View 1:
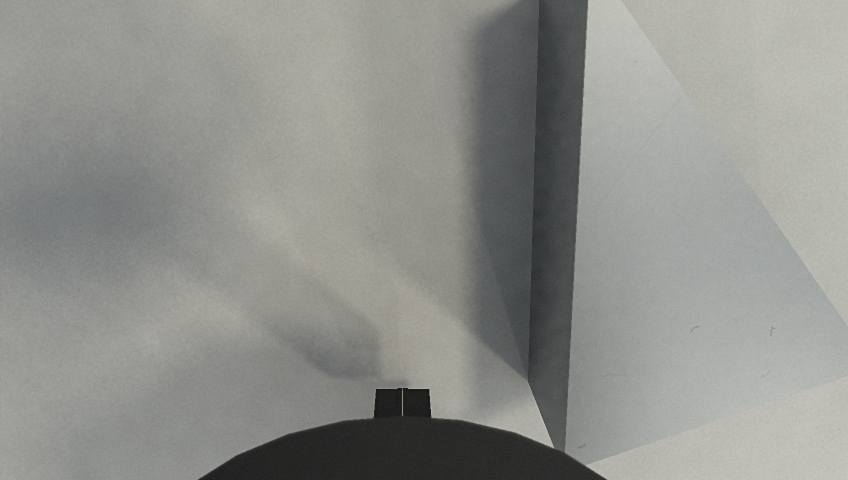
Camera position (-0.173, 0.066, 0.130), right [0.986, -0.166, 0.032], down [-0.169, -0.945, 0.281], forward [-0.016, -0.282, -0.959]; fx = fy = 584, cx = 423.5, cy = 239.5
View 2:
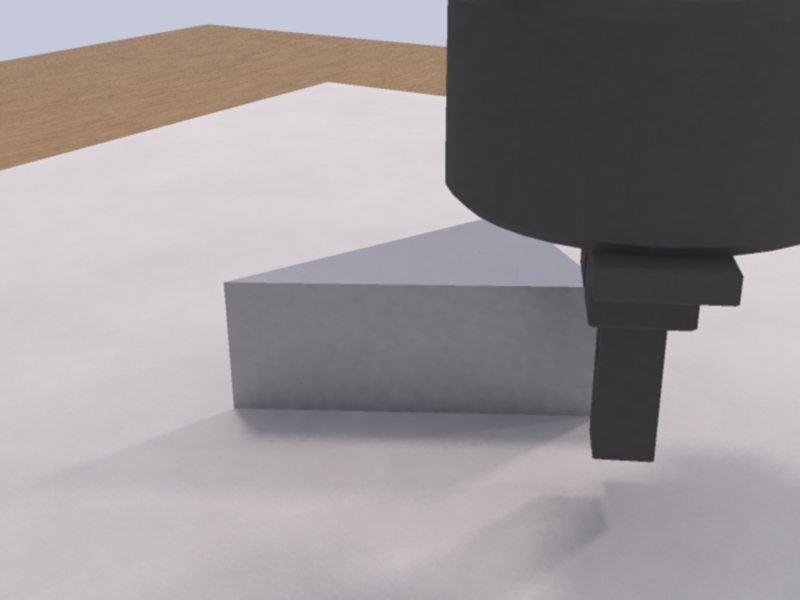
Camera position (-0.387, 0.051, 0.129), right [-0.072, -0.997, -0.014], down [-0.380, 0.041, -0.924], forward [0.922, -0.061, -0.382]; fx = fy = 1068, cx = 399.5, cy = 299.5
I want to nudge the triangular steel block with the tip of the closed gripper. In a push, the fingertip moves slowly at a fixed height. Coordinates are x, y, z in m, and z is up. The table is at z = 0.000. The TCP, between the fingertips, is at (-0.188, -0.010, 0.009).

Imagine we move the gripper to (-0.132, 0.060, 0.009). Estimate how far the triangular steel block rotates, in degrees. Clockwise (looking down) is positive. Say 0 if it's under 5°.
23

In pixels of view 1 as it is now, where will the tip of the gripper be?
(614, 62)

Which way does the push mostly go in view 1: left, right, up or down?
up

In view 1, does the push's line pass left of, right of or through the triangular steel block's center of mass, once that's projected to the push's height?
Left of it

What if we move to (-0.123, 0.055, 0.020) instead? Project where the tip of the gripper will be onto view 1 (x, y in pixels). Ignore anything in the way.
(682, 82)

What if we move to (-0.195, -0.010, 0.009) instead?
(372, 416)
